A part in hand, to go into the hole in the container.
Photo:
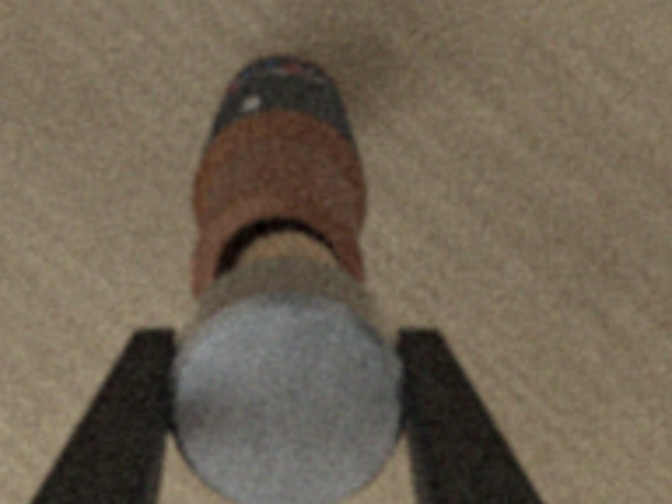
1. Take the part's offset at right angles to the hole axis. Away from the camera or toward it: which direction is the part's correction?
Away from the camera.

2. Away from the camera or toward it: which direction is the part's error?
Toward the camera.

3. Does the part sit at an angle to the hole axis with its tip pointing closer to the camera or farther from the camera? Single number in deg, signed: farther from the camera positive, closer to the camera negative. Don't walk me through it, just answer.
0
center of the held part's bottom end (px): (287, 287)
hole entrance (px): (277, 277)
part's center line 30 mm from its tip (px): (287, 377)
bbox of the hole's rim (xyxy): [214, 215, 341, 336]
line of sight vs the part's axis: 19°
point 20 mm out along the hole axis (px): (276, 327)
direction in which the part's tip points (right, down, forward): [0.00, -0.25, 0.97]
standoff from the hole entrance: 10 mm
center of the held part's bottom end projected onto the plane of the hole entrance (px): (287, 263)
